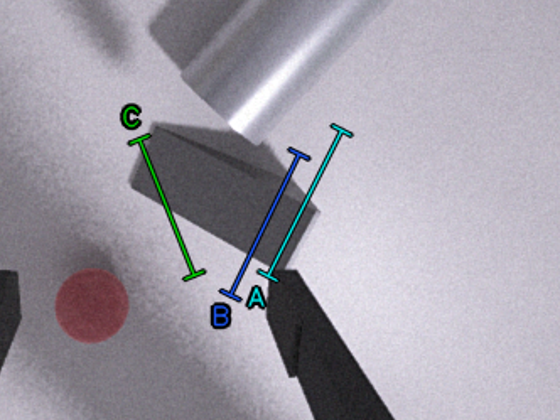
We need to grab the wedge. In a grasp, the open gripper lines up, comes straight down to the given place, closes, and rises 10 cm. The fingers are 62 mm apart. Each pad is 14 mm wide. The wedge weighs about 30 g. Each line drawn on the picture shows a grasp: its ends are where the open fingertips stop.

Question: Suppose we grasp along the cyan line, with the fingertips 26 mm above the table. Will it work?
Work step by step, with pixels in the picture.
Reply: Open fingertips: [268, 276] and [341, 130]
Way in: clear.
The fingers overlap it by 8 mm from their tips.
Width at the pads: 28 mm
Once gripped, the pads press on it head-on.
Weight: about 30 g
Center of mass: [237, 201], 20 mm horizontally from the middle of where it's gripped
The pads can hold that.
Answer: Yes
